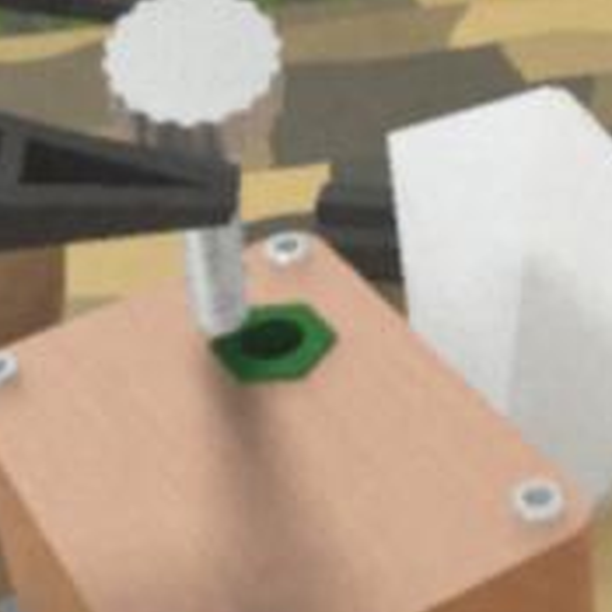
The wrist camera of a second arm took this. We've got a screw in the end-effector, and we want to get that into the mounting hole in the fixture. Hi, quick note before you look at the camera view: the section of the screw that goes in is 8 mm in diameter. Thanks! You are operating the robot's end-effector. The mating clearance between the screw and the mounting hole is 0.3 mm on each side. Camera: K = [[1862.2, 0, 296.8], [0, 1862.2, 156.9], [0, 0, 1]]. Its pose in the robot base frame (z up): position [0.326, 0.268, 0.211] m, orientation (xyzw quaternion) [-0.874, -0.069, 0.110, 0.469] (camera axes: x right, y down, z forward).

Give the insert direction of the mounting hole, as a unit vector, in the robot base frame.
[0.00, 0.00, -1.00]
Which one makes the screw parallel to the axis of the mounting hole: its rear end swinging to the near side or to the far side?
far side
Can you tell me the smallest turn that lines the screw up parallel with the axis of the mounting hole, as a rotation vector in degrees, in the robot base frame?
[-19, -10, 0]
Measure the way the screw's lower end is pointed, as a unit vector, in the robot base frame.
[-0.18, 0.33, -0.93]
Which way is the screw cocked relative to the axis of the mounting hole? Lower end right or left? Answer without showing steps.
left
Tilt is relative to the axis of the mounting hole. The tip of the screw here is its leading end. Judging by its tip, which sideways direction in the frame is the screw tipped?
Left
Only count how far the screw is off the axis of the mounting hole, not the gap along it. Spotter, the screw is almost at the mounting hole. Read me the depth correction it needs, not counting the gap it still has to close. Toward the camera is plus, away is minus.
+6.2 mm
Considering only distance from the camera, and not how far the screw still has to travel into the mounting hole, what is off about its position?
It is too far from the camera
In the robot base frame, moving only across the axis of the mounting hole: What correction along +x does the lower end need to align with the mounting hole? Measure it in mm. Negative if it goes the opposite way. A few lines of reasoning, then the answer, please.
Move right ≈ 6.0 mm, along [0.94, 0.35, 0.00]
Move to the far side ≈ -6.2 mm, along [-0.35, 0.94, 0.00]
x: 6.0 × 0.94 + -6.2 × -0.35 = 7.8 mm
=> 7.8
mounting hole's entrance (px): (272, 339)
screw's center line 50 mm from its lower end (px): (194, 69)
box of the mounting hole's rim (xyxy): [239, 318, 305, 360]
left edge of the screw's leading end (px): (190, 314)
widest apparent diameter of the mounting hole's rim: 67 px
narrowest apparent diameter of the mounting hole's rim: 41 px
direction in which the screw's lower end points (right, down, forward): [0.02, 0.59, 0.81]
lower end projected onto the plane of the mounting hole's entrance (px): (221, 318)
